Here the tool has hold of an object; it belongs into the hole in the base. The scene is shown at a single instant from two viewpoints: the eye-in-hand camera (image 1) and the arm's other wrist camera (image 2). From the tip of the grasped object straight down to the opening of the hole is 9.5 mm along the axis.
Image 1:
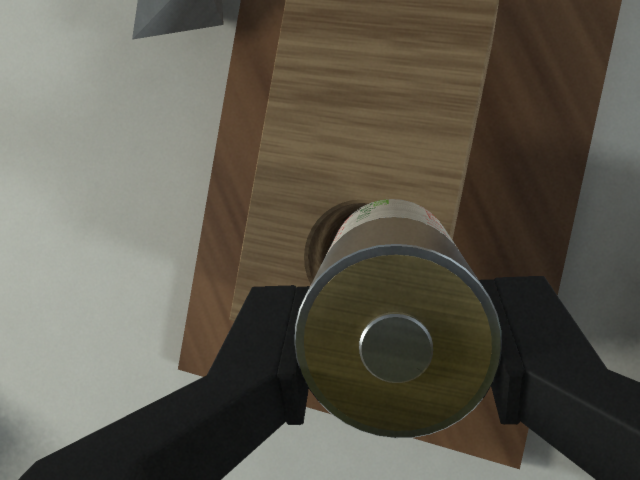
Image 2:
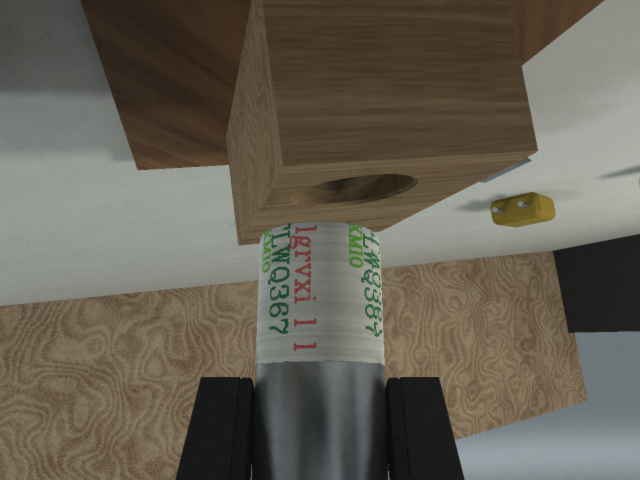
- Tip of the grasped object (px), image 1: (391, 257)
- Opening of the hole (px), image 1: (360, 258)
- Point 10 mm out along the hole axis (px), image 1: (351, 260)
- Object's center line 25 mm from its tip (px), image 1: (392, 290)
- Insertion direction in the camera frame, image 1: [0.26, -0.02, 0.96]
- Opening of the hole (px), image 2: (353, 192)
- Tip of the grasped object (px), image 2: (320, 240)
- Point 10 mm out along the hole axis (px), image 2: (360, 236)
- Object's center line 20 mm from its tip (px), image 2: (320, 332)
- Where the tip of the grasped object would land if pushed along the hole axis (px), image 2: (314, 197)
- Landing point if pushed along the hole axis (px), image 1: (396, 256)
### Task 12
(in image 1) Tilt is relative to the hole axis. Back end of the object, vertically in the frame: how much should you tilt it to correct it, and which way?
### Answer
10°, up
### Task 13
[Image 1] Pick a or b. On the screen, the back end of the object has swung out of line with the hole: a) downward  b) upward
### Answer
a
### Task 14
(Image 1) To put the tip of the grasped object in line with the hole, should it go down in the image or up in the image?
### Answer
Down
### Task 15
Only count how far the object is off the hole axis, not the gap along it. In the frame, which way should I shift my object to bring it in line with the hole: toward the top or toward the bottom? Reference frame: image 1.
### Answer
bottom
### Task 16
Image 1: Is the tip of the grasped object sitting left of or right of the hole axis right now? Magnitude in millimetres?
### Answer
8.8 mm right
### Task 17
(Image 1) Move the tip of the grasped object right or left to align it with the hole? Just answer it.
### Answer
Left
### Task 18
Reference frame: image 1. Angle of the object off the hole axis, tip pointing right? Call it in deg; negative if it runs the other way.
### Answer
-8
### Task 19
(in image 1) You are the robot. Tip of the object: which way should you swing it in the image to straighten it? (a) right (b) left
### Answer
a
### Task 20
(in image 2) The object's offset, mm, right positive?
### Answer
-8.8 mm
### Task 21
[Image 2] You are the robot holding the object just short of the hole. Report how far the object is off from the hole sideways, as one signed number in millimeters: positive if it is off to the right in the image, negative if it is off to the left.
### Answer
-8.8 mm
